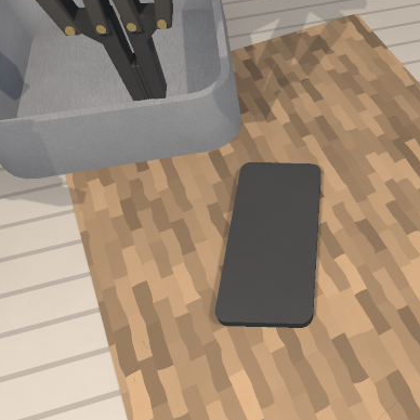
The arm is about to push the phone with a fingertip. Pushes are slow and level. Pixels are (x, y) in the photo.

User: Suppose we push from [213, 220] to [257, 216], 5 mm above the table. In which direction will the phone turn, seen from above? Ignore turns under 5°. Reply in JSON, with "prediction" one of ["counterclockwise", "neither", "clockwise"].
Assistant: {"prediction": "clockwise"}

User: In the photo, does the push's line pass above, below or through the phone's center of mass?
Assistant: Above it

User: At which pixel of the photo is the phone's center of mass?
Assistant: [273, 236]

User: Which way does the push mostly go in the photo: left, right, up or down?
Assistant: right
